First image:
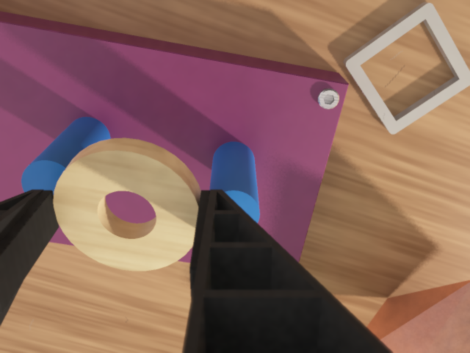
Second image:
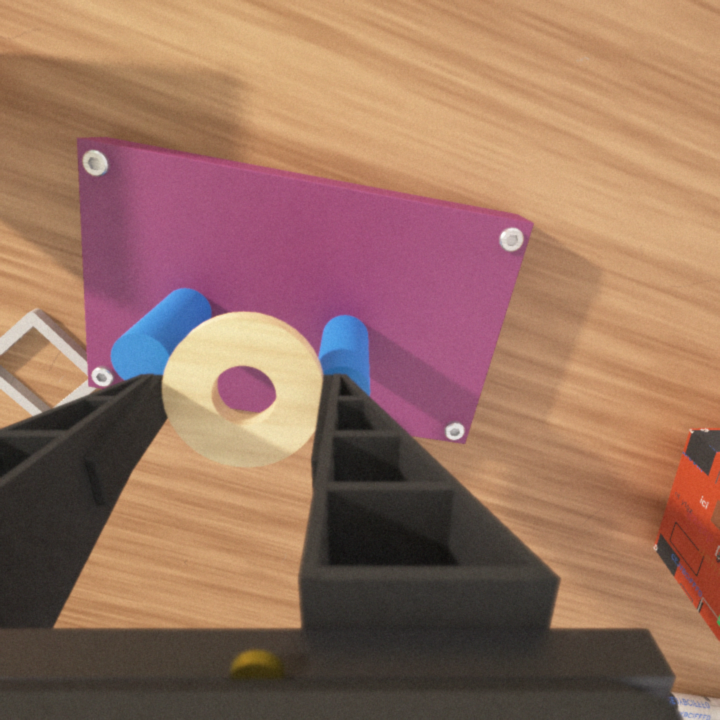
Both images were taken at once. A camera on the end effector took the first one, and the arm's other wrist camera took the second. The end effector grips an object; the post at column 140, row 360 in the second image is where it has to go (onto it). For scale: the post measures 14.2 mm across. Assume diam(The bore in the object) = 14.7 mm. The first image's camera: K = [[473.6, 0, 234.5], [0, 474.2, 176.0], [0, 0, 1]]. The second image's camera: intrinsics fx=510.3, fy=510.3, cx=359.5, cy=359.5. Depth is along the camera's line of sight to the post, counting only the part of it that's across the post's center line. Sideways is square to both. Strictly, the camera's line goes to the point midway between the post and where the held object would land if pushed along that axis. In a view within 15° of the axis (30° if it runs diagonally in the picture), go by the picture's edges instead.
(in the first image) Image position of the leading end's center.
[133, 200]

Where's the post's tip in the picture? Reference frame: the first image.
[233, 214]

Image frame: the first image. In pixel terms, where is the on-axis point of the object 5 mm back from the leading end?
[128, 211]

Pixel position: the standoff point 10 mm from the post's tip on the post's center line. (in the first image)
[233, 233]

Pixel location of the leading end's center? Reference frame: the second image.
[248, 386]

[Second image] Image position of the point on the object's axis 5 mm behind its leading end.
[245, 393]

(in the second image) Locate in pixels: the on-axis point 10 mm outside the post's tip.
[123, 379]

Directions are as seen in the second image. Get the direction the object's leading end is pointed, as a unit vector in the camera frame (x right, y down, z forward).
[-0.06, -0.30, 0.95]

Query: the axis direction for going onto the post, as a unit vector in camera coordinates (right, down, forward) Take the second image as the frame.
[0.00, -0.41, 0.91]

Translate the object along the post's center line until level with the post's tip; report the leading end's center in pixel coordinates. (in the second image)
[250, 381]

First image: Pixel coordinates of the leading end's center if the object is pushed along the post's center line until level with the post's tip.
[135, 196]

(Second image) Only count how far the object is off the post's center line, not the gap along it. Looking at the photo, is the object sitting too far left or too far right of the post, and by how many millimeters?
Too far right, 24.0 mm

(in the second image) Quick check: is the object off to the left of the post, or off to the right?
It's off to the right.

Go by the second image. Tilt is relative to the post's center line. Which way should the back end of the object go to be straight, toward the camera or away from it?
Away from the camera, by 8°.

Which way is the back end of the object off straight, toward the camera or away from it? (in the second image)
Toward the camera, by 8°.

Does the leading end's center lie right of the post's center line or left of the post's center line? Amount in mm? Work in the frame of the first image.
26.4 mm left

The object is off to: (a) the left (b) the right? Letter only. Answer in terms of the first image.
a
